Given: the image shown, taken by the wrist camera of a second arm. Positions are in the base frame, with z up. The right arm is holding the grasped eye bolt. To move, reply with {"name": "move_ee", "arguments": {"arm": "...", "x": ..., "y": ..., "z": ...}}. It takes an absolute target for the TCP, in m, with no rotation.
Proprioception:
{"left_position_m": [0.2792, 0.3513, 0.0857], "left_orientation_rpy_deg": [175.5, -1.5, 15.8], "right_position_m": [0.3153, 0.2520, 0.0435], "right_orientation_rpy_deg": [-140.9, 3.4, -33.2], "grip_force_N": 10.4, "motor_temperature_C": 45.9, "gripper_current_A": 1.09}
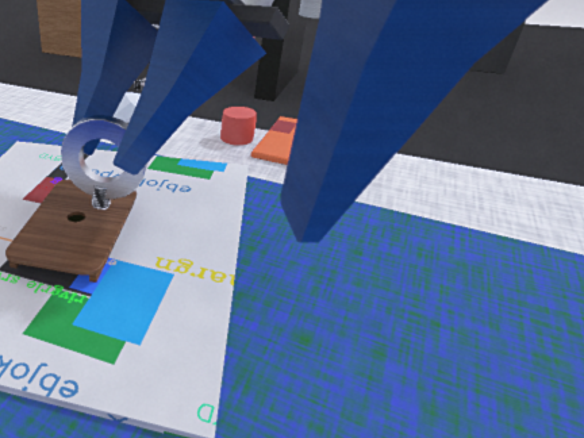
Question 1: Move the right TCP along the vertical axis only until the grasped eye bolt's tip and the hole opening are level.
{"name": "move_ee", "arguments": {"arm": "right", "x": 0.3153, "y": 0.2520, "z": 0.0343}}

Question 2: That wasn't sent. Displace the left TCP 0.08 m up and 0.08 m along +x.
{"name": "move_ee", "arguments": {"arm": "left", "x": 0.3592, "y": 0.3513, "z": 0.1657}}
